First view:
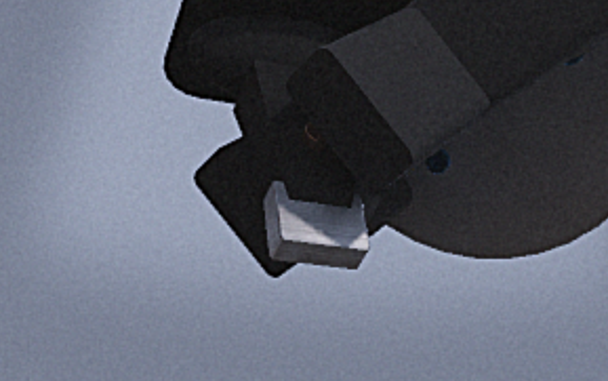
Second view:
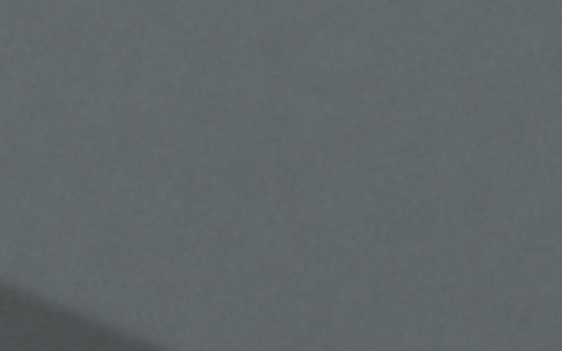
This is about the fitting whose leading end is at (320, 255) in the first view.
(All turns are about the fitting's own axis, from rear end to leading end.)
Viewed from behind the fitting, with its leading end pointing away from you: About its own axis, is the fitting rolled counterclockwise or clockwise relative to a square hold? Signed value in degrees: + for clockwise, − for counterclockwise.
19.6
